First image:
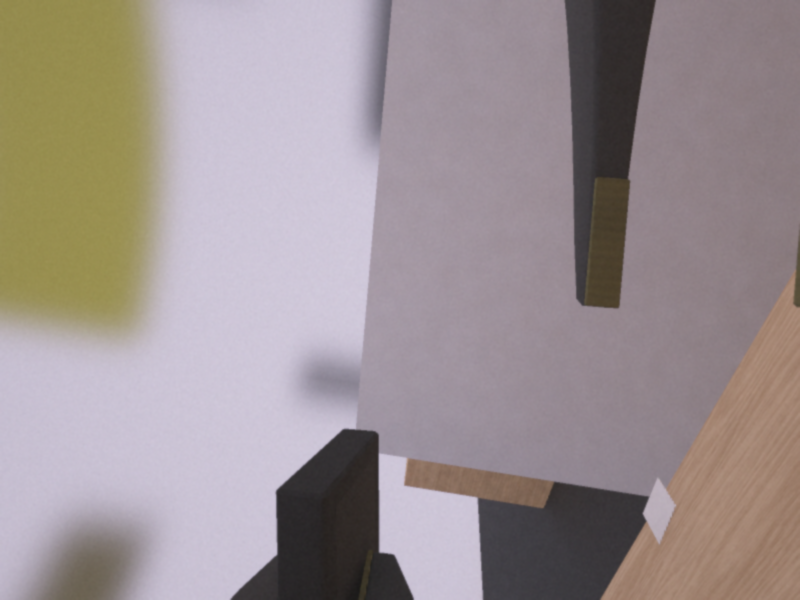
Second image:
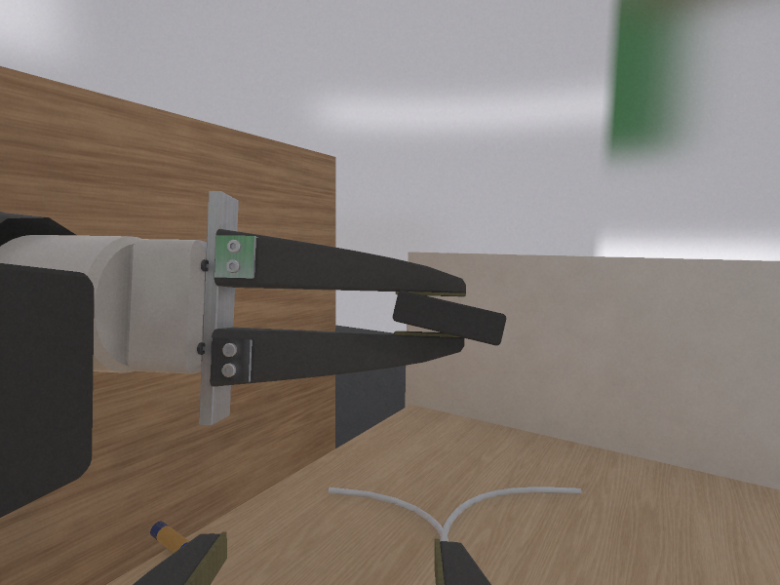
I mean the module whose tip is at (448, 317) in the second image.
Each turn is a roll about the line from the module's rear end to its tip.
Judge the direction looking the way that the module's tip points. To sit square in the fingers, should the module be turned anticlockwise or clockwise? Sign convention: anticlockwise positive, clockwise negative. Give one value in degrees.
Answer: -11
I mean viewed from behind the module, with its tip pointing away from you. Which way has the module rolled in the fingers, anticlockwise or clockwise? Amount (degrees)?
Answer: 11° anticlockwise
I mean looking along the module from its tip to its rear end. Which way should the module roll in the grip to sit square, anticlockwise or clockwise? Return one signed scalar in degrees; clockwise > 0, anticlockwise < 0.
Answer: -11
